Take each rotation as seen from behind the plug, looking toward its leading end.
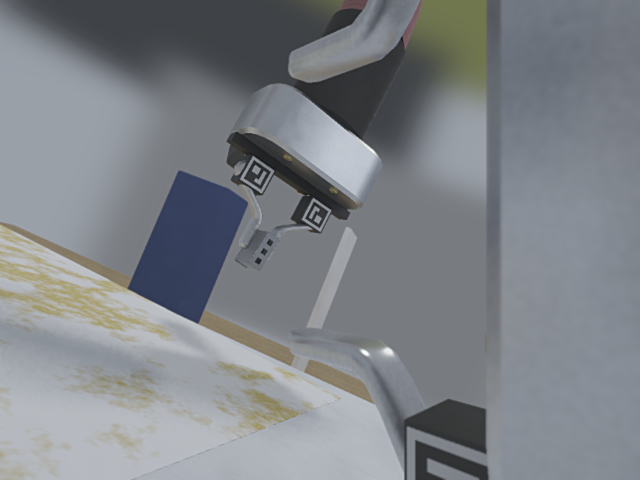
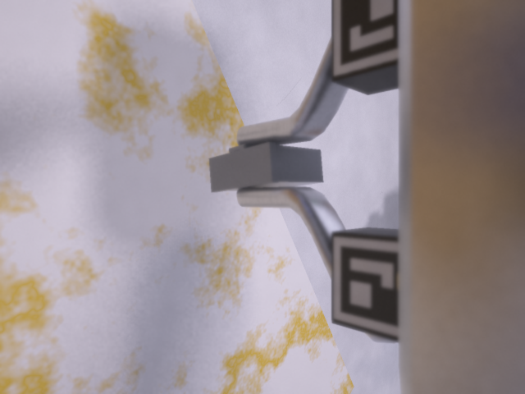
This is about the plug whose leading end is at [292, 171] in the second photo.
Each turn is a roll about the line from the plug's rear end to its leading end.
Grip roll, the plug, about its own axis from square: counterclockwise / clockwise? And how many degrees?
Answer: Counterclockwise, 5°
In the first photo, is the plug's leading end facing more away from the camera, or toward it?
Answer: Toward
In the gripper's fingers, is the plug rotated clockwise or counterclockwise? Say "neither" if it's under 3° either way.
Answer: Counterclockwise
